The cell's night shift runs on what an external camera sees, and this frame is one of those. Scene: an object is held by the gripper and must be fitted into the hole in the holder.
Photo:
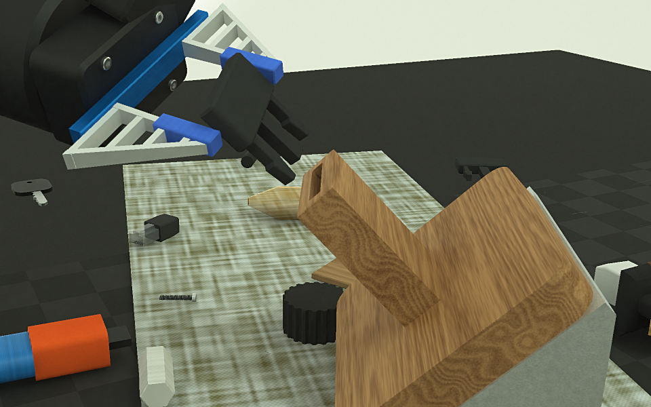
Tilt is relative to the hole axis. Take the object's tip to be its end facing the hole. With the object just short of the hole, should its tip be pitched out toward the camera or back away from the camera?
Out toward the camera

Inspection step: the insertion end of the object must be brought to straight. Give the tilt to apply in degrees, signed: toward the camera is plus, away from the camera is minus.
9°

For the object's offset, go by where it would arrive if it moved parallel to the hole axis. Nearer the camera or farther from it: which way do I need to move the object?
Nearer the camera.

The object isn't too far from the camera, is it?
Yes, it is.

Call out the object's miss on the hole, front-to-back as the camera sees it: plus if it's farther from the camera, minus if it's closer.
+4.7 mm

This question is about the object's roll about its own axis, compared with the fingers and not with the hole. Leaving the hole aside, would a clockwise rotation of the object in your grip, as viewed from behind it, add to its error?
No

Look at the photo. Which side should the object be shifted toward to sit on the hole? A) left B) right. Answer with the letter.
A

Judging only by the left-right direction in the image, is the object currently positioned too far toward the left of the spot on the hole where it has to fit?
No

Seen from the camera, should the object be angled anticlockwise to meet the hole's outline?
Yes

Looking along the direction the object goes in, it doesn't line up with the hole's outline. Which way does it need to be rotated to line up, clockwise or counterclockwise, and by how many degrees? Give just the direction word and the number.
counterclockwise 20

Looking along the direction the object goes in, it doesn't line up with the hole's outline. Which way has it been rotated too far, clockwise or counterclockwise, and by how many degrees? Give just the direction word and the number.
clockwise 20

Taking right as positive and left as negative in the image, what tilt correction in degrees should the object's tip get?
-2°
